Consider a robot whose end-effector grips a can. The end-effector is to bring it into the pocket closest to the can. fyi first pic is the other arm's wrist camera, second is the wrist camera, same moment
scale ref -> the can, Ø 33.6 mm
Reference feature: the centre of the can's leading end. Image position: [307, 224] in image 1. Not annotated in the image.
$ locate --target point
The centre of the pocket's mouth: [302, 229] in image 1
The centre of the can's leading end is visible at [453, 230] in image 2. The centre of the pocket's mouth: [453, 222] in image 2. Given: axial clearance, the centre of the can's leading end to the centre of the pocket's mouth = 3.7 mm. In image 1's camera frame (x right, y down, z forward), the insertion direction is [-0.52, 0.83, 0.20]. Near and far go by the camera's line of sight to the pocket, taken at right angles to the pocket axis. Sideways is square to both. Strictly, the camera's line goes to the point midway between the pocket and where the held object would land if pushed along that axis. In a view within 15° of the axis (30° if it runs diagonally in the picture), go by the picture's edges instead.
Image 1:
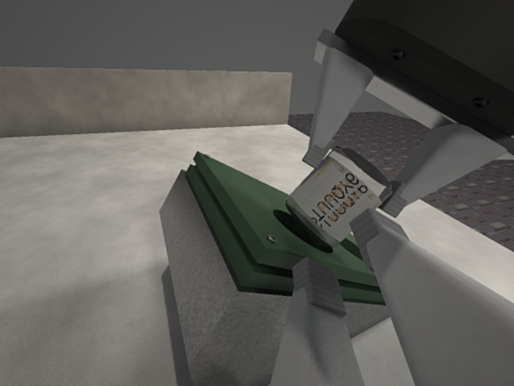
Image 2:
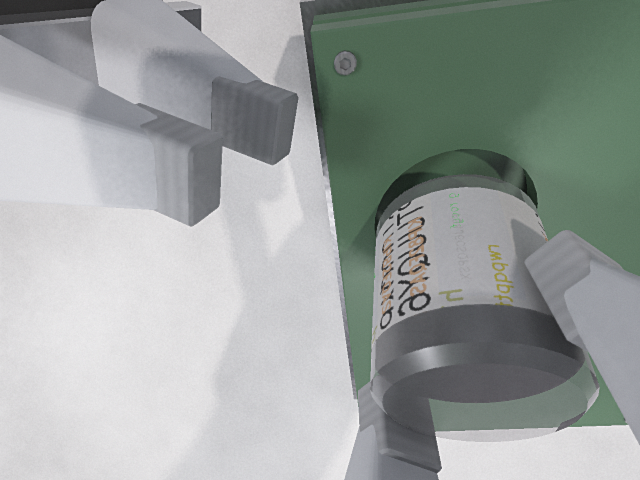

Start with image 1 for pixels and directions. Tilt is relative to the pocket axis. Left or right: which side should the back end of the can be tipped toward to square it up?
Left

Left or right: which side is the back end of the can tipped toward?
Right
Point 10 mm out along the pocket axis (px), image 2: [464, 249]
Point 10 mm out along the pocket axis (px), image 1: [313, 213]
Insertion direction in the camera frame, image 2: [0.03, -0.62, 0.79]
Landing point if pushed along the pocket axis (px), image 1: [303, 230]

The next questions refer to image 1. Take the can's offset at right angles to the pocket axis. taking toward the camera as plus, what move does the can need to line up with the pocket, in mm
-1 mm

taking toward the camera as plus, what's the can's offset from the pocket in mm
+1 mm
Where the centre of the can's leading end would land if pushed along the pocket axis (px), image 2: [449, 220]
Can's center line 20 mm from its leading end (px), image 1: [335, 196]
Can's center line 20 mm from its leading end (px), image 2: [463, 305]
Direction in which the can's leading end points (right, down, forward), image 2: [0.12, -0.72, 0.68]
